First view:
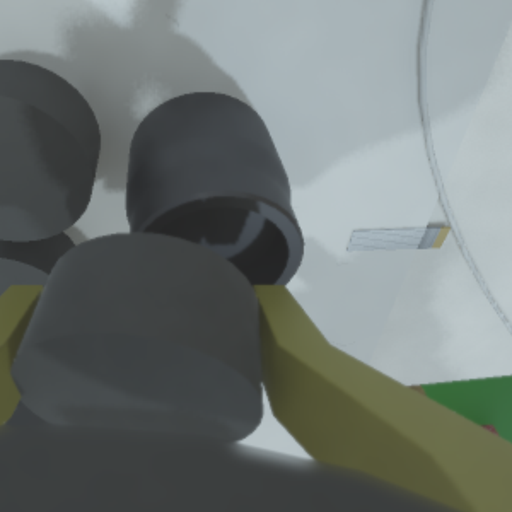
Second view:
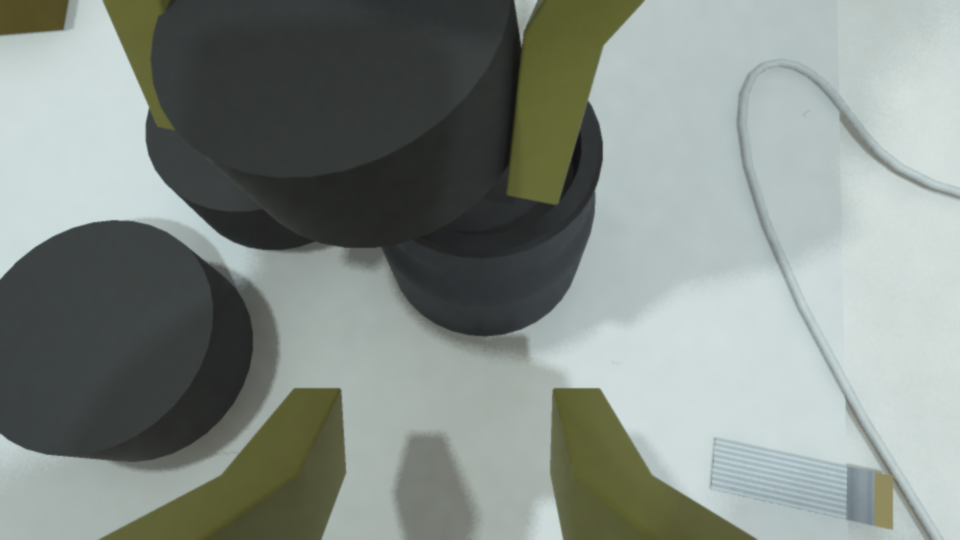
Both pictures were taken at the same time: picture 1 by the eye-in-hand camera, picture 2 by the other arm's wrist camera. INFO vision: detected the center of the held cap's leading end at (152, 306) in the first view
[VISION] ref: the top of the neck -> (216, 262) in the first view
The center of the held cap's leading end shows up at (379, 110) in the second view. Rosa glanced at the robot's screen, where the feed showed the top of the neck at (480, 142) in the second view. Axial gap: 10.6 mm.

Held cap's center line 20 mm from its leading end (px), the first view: (138, 383)
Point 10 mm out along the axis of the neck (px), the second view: (479, 111)
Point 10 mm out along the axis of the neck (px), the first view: (221, 292)
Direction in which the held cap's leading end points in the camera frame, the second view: [0.16, 0.33, 0.93]
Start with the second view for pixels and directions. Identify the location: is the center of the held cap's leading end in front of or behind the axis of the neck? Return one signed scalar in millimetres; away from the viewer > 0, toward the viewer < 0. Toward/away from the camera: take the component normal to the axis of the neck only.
3.1
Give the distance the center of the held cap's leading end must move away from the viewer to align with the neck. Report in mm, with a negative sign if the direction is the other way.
-3.1
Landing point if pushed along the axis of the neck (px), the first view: (152, 274)
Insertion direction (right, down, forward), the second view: [0.02, 0.34, 0.94]
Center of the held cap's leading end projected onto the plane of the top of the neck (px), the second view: (389, 142)
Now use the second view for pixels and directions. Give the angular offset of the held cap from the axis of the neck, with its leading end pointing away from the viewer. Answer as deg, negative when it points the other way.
-1
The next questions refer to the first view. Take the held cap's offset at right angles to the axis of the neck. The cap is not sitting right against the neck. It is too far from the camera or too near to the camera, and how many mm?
Too far from the camera, by 2.8 mm.
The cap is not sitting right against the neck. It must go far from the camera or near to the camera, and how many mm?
Near to the camera, by 2.8 mm.
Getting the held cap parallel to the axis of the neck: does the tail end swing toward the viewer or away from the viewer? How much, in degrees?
Toward, 1 degree
